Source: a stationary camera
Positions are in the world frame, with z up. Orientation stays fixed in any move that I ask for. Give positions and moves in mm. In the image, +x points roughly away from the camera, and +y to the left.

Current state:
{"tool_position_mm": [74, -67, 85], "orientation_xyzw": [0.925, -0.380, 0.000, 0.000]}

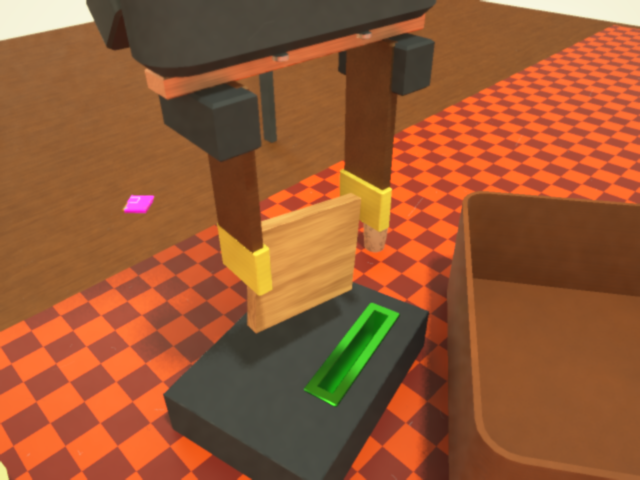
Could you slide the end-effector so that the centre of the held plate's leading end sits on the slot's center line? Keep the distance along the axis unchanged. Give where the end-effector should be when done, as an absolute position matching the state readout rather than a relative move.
[74, -91, 85]
